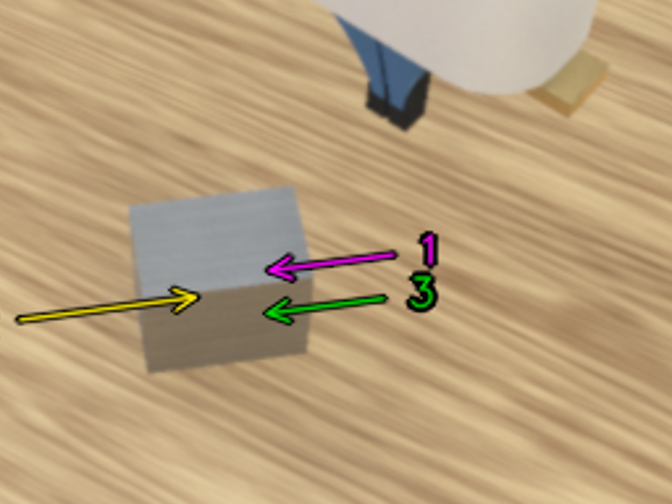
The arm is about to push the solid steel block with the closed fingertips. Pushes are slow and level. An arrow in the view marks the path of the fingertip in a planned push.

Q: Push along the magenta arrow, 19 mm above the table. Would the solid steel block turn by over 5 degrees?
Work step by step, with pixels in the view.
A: The push goes from (393, 254) to (270, 270).
In the view, it goes mostly left.
The center of mass is at (219, 281). Projected to the push's height, it's at (219, 276).
The push's line passes through the center of mass.
Pushing left, through the center of mass, slides it with almost no turn.
Answer: No
